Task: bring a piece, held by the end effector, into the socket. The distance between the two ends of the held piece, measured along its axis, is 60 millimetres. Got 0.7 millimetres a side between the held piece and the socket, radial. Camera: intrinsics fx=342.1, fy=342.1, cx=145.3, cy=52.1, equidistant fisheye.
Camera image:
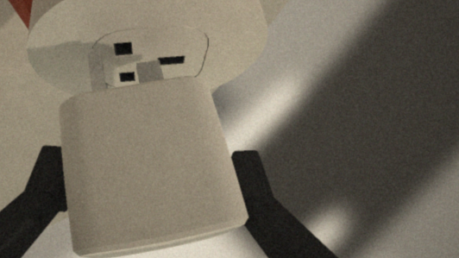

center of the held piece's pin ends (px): (126, 67)
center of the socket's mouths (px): (150, 62)
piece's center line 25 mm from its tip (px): (138, 133)
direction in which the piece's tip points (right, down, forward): [-0.19, -0.80, 0.58]
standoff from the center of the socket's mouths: 5 mm
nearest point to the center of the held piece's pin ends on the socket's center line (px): (152, 74)
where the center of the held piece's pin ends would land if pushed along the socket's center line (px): (125, 54)
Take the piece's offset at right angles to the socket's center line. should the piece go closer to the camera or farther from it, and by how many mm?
farther from the camera, 7 mm
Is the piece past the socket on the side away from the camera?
No
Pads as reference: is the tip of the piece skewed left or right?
left
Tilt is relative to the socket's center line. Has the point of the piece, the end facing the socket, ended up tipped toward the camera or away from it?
Away from it
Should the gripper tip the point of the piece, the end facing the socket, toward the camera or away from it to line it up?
Toward the camera
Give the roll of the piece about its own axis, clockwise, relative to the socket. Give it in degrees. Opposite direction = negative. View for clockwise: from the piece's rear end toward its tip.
1
